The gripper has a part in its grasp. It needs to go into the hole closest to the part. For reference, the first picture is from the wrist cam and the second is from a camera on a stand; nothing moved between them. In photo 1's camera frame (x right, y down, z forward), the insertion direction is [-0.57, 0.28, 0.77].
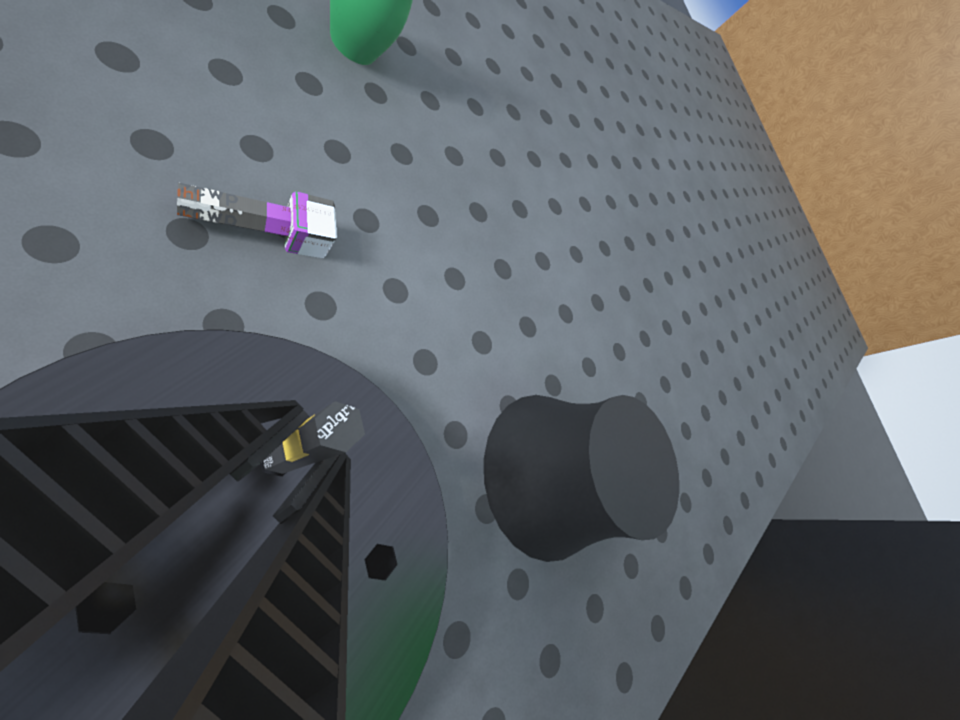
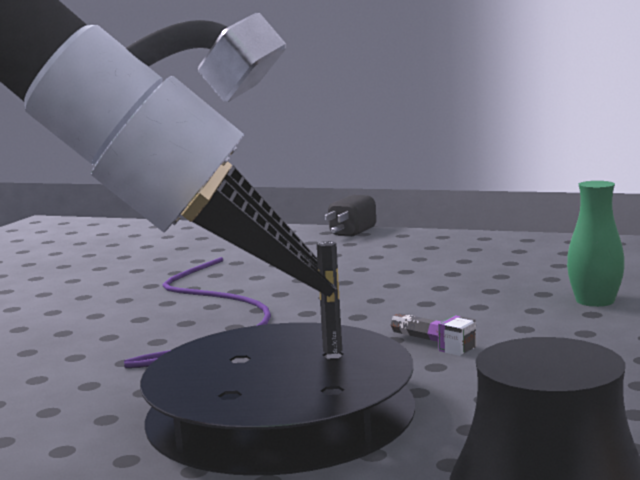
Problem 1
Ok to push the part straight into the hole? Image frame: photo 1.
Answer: Yes. It's lined up and straight, so slide it straight in.
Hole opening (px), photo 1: (278, 457)
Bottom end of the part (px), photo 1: (279, 456)
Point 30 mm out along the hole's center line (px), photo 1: (301, 445)
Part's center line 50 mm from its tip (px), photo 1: (327, 433)
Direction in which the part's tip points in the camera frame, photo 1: [-0.57, 0.28, 0.77]
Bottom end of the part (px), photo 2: (332, 351)
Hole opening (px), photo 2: (333, 354)
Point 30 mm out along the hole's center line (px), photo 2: (329, 300)
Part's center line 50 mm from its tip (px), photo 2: (327, 260)
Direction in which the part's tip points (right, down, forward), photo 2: [0.06, 0.97, 0.24]
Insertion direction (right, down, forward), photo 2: [0.06, 0.97, 0.24]
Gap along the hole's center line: 2 mm
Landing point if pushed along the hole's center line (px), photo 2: (332, 354)
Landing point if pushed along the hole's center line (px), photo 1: (278, 457)
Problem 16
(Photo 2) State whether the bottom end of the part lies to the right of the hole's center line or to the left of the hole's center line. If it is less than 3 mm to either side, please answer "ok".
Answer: ok
